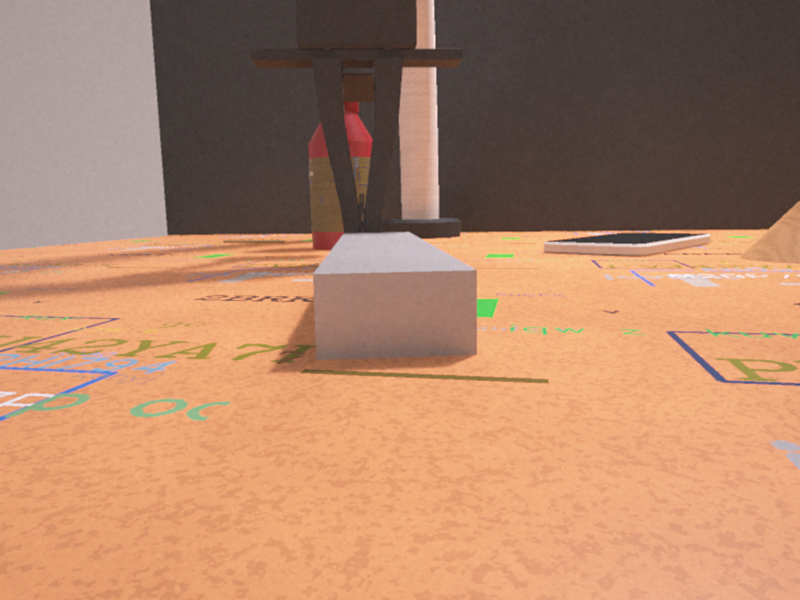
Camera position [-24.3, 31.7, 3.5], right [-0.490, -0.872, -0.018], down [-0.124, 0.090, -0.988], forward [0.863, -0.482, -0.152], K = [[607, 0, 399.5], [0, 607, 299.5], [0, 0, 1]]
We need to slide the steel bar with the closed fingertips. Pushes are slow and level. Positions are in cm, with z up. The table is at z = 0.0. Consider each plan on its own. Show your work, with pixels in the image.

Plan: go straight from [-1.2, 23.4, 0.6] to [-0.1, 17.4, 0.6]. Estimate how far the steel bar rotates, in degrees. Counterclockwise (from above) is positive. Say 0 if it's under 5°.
Center of mass: [382, 268]
Path: [299, 281] to [414, 269]
Looking along the push, its line passes 2.0 cm left of the center of mass.
Pushing on the left turns it clockwise.
Answer: -11

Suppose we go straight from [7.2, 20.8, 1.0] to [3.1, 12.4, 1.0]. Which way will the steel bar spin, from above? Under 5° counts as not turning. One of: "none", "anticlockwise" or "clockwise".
Center of mass: [382, 268]
Path: [289, 255] to [462, 251]
Looking along the push, its line passes 8.7 cm left of the center of mass.
Pushing on the left turns it clockwise.
Answer: clockwise

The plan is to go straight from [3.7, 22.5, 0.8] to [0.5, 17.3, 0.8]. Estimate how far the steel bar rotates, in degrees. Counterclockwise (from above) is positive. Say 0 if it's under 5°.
Center of mass: [382, 268]
Path: [282, 264] to [409, 262]
Looking along the push, its line passes 4.3 cm left of the center of mass.
Pushing on the left turns it clockwise.
Answer: -21

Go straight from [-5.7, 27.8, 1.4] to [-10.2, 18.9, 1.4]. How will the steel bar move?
Center of mass: [382, 268]
Path: [211, 278] to [539, 271]
Looking along the push, its line passes 6.1 cm right of the center of mass.
Pushing on the right turns it counterclockwise.
Answer: It slides, and turns counterclockwise by about 35° (seen from above).

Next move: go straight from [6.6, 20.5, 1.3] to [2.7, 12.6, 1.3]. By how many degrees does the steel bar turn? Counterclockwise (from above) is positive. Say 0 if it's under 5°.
Center of mass: [382, 268]
Path: [300, 249] to [463, 245]
Looking along the push, its line passes 8.2 cm left of the center of mass.
Pushing on the left turns it clockwise.
Answer: -32
